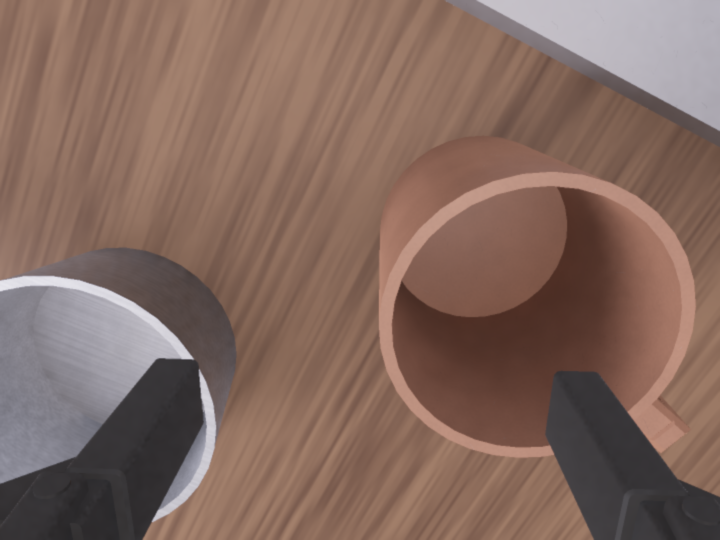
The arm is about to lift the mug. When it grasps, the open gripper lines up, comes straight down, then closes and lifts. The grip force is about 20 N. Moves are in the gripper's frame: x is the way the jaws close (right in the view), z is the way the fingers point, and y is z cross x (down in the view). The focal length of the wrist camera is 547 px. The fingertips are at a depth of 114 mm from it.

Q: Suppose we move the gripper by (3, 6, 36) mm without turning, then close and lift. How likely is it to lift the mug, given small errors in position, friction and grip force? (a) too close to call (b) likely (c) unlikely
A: c

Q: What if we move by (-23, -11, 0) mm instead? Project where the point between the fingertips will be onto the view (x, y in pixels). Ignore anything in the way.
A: (263, 347)

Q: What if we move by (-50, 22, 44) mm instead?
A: (207, 376)

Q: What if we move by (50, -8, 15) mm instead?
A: (595, 339)

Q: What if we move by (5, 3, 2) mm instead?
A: (395, 405)

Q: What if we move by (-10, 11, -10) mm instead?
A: (318, 472)
